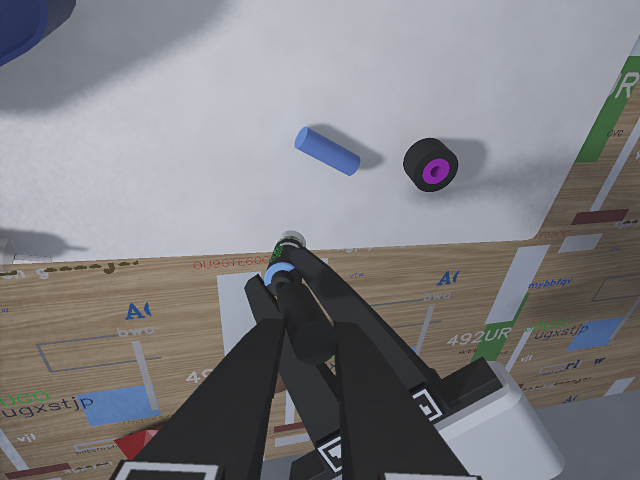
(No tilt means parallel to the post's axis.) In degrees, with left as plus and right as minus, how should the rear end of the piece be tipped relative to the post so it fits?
+10°
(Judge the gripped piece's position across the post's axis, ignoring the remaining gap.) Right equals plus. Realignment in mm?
-6.3 mm
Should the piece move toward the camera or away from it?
toward
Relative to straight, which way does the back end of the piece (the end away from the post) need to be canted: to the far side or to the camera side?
Far side
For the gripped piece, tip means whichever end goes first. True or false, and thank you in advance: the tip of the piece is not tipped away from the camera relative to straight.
False
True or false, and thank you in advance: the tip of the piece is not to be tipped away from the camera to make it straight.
True
